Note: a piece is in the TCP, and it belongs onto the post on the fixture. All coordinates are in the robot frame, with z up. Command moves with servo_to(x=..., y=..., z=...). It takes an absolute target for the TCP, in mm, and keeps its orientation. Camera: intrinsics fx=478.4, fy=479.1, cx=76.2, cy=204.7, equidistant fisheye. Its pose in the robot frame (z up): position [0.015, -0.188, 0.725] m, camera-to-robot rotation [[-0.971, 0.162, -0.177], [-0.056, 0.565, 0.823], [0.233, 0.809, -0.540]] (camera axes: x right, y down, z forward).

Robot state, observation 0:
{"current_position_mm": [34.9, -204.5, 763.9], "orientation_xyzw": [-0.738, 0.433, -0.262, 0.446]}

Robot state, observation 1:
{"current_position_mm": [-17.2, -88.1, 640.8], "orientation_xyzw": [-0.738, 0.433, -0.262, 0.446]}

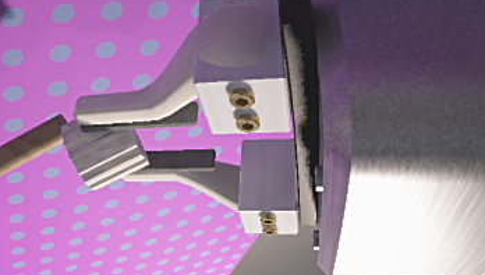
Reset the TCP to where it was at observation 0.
servo_to(x=34.9, y=-204.5, z=763.9)
